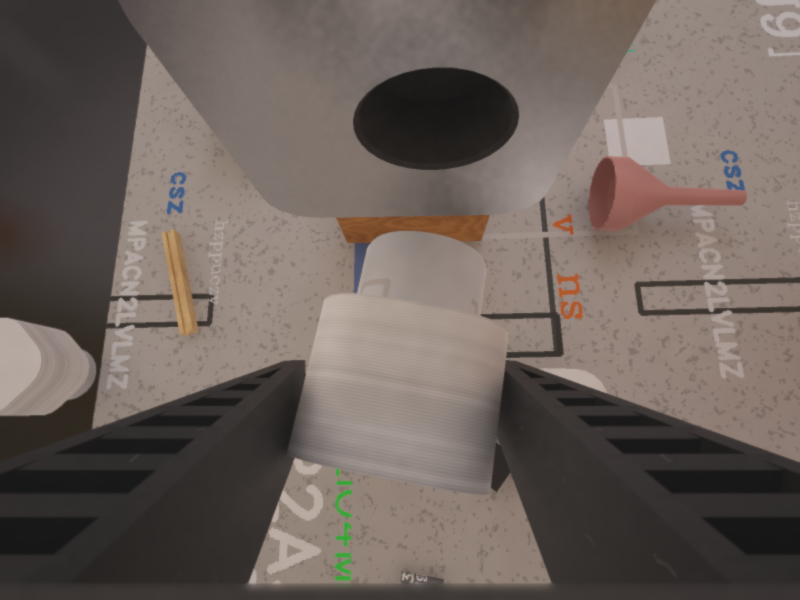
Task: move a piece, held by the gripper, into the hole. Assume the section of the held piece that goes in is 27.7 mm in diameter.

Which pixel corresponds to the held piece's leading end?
(426, 257)
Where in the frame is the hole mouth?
(434, 127)
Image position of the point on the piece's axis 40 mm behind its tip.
(394, 435)
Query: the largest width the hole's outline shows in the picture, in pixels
155 px
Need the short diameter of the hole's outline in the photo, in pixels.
95 px
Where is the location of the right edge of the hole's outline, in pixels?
(512, 124)
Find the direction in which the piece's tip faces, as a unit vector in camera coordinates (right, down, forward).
[0.18, -0.94, 0.29]
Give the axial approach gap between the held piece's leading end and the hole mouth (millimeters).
17.5 mm
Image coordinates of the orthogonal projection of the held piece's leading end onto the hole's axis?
(436, 213)
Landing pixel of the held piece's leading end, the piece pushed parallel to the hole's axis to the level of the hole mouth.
(426, 188)
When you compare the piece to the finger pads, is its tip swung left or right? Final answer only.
right
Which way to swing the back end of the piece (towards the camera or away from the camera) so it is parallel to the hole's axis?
away
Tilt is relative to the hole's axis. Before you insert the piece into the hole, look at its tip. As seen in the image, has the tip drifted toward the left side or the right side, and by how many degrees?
The right side, 10 degrees
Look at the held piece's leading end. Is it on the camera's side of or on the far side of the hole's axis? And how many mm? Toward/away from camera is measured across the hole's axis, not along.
far side, 23.8 mm
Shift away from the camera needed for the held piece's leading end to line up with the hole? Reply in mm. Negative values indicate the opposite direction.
-23.8
